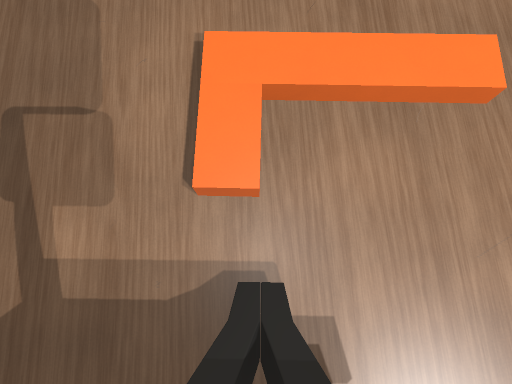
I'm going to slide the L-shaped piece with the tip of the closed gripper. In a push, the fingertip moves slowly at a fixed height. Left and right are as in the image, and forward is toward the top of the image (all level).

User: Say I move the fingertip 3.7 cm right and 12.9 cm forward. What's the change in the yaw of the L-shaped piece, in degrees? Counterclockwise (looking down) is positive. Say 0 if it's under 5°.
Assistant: 0

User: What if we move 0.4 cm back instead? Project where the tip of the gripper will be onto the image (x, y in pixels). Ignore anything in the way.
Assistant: (260, 312)
